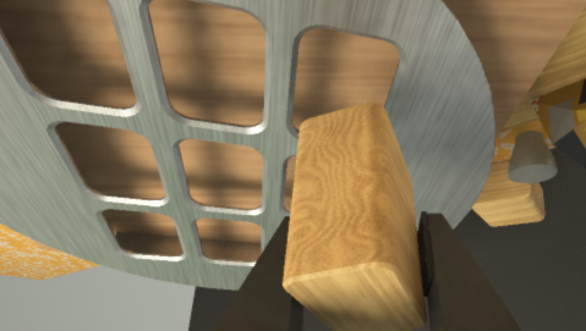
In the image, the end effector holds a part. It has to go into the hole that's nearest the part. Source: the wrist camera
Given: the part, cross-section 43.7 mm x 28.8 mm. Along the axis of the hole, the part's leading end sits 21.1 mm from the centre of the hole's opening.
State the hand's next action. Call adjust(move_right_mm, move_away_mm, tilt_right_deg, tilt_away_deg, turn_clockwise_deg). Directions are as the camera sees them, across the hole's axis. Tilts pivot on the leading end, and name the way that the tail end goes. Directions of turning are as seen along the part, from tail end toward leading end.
adjust(-6.5, -7.9, 0, 3, 31)

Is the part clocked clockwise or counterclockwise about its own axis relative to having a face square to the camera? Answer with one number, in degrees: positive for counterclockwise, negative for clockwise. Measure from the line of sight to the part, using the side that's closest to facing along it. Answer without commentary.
18.7

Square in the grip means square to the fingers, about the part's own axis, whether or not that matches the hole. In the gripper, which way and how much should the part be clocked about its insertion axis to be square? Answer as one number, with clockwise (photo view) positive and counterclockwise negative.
18.1°

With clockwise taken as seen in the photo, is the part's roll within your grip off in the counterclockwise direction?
Yes
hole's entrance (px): (342, 97)
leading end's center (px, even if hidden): (360, 156)
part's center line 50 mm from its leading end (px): (362, 284)
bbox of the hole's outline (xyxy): [290, 26, 406, 148]
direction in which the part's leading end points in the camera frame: [-0.04, -0.81, 0.58]
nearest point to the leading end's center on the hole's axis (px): (341, 139)
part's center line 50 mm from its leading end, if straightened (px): (362, 288)
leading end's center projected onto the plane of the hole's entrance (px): (359, 114)
